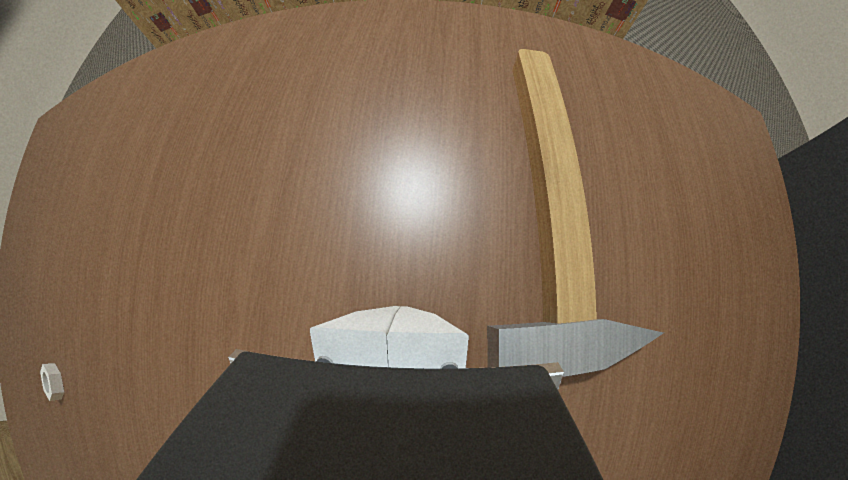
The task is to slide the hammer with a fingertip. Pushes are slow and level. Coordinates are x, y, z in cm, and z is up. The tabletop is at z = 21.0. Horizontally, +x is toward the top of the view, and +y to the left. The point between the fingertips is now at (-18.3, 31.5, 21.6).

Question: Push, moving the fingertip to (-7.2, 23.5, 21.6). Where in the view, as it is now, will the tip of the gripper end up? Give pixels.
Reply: (546, 108)

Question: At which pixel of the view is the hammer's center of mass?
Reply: (566, 325)

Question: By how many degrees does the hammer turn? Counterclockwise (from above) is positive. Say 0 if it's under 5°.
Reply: -14
